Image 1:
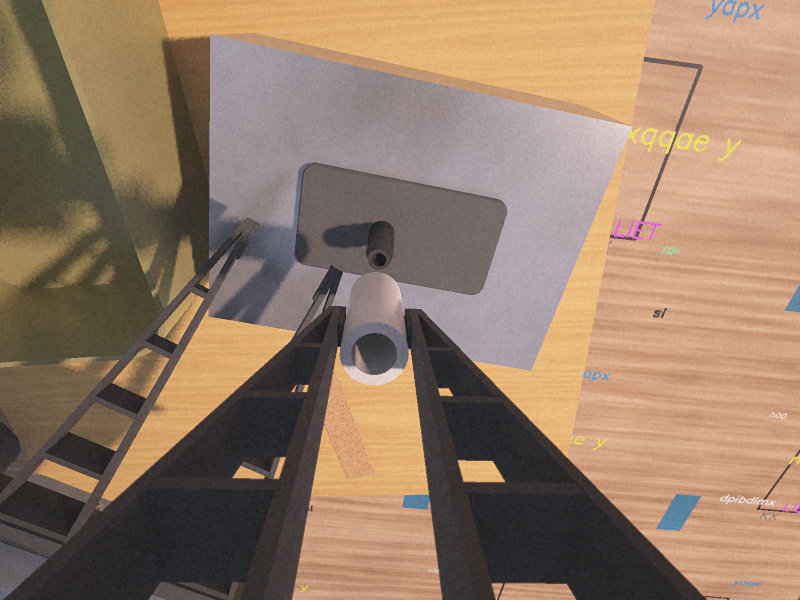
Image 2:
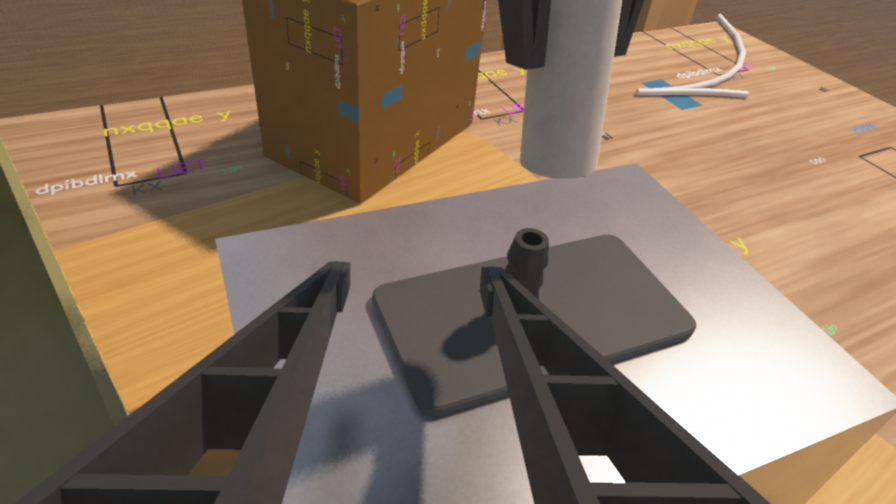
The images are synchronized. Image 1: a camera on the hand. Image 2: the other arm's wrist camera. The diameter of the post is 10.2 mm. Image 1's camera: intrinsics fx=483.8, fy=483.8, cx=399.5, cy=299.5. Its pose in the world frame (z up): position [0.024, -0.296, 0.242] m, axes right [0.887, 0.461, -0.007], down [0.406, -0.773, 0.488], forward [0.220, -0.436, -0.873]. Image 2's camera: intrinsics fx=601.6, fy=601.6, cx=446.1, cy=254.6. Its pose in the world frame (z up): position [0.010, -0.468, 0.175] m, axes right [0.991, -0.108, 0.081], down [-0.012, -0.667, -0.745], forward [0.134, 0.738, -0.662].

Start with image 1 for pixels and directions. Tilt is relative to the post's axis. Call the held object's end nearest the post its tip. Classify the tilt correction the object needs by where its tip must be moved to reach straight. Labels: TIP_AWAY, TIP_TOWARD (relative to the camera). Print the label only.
TIP_TOWARD
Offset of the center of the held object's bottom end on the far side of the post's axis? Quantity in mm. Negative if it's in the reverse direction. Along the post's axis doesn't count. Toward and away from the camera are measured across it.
2
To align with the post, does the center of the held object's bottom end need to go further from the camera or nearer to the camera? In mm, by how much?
Nearer, 2 mm
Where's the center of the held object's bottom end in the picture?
(375, 296)
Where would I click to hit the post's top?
(378, 259)
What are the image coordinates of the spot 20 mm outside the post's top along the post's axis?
(376, 285)
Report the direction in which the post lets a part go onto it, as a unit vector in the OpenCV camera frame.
[0.01, -0.49, 0.87]
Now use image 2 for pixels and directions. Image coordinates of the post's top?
(532, 238)
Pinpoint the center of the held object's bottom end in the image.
(557, 164)
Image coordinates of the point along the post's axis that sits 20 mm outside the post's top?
(548, 167)
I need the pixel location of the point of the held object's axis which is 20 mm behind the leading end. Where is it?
(569, 66)
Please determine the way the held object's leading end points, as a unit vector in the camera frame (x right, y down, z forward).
[-0.01, 0.86, 0.51]
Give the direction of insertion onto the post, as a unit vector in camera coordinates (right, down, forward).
[-0.08, 0.75, 0.66]
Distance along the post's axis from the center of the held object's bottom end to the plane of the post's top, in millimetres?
22 mm
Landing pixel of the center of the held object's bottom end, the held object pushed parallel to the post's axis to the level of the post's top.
(538, 244)
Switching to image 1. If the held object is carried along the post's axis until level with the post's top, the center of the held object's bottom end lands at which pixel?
(378, 266)
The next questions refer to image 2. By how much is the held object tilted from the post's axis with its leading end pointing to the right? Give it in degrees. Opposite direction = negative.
6
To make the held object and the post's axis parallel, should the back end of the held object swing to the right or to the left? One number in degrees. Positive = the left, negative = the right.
-6
